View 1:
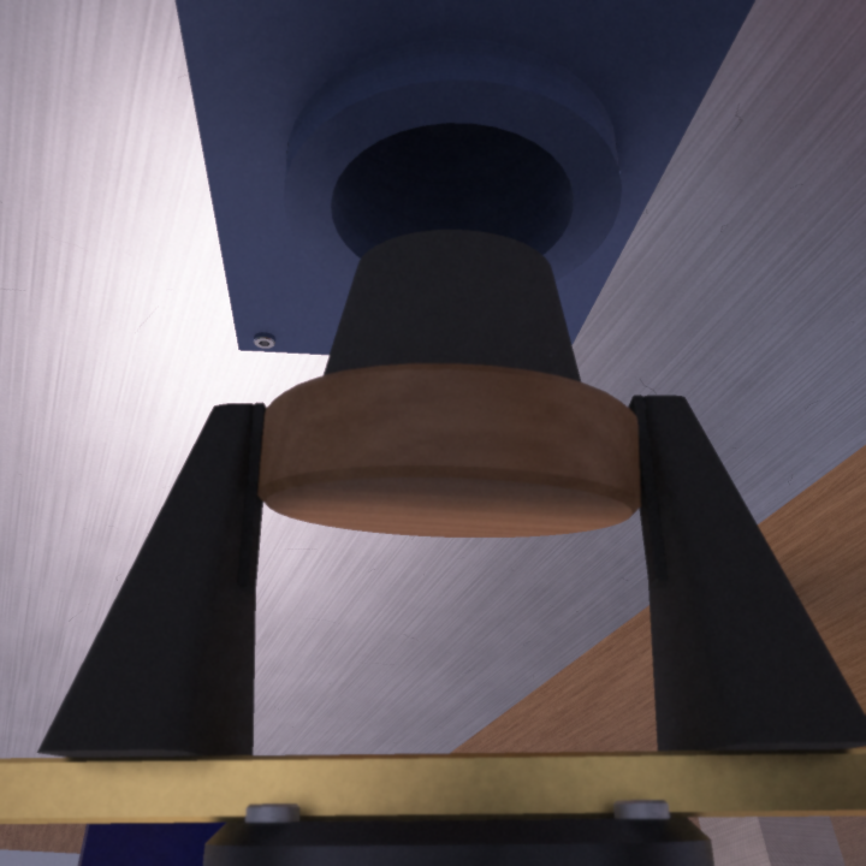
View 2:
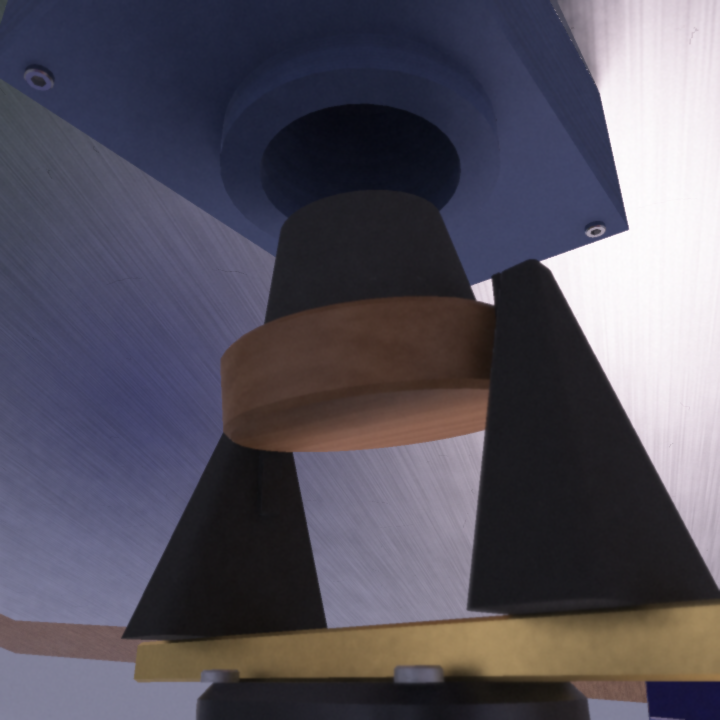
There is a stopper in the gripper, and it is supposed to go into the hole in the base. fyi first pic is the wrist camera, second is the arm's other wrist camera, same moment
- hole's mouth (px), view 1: (451, 214)
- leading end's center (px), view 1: (454, 277)
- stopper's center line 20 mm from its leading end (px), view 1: (450, 419)
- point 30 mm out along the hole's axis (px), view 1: (456, 402)
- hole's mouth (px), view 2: (360, 179)
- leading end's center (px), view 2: (361, 231)
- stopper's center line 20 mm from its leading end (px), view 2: (373, 347)
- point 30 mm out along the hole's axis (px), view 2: (362, 335)
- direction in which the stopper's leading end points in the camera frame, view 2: [-0.10, -0.95, 0.28]
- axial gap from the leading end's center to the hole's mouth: 11.0 mm
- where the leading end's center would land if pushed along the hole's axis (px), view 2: (360, 178)
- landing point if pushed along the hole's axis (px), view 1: (452, 214)

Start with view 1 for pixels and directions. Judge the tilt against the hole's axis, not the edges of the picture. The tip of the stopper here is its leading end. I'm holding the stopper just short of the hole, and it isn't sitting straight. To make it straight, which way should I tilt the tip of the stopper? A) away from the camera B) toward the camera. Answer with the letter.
A

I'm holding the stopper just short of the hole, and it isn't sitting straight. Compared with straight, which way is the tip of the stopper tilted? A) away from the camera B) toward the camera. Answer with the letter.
B

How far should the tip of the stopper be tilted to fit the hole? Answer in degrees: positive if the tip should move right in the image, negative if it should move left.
-3°

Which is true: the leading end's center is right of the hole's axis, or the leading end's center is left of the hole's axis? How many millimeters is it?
right, 0.1 mm

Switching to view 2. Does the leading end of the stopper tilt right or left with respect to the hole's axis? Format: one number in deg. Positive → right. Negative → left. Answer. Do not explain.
-5

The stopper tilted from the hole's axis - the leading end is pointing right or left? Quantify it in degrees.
left, 5 degrees
